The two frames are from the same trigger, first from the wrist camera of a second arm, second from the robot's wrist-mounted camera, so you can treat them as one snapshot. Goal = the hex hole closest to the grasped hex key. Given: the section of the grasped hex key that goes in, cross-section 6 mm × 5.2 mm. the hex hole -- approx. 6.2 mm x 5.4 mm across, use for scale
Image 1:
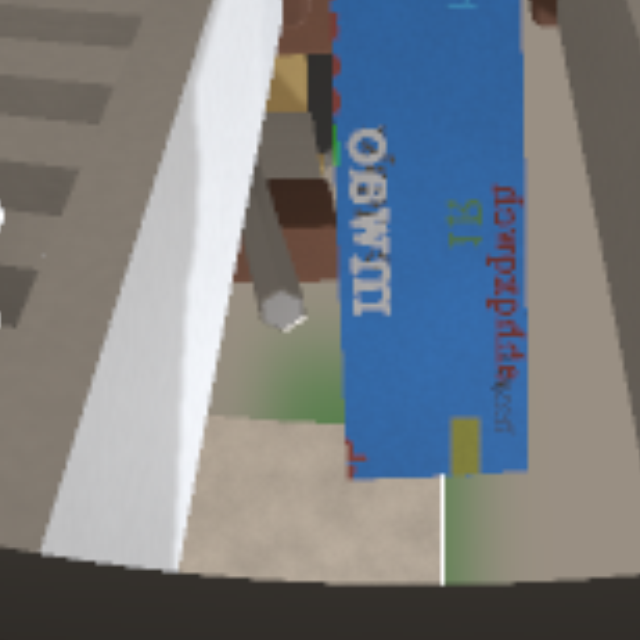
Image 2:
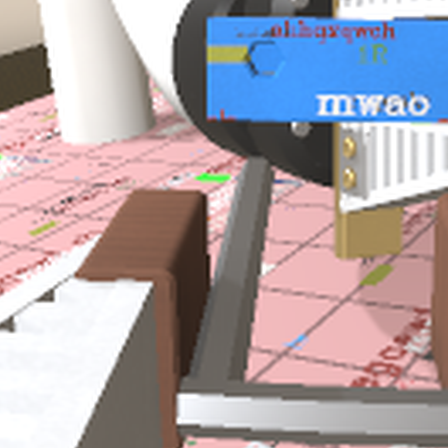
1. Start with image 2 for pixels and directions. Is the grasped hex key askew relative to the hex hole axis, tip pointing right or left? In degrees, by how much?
0°

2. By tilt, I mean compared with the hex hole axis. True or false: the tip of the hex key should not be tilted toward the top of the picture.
True

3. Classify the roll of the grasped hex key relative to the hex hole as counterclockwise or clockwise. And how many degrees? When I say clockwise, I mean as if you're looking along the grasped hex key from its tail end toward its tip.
Clockwise, 2°

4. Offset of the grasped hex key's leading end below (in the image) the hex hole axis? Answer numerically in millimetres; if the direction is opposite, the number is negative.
+18

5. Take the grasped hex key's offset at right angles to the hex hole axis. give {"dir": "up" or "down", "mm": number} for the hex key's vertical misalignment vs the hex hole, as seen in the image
{"dir": "down", "mm": 18}
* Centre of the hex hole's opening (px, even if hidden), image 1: (442, 333)
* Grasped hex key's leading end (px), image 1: (282, 310)
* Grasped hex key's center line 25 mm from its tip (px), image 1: (264, 245)
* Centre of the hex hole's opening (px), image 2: (264, 60)
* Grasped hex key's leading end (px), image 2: (257, 172)
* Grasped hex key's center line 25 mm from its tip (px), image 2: (245, 231)
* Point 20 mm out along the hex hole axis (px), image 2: (256, 69)
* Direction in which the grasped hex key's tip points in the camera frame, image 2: [0.00, -0.24, 0.97]
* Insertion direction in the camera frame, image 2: [0.00, -0.09, 1.00]
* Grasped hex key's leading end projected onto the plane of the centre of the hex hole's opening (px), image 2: (260, 162)
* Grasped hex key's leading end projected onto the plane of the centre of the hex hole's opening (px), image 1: (277, 340)

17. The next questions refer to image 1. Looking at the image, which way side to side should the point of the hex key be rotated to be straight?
Left

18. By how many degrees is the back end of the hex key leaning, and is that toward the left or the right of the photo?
9°, toward the left.
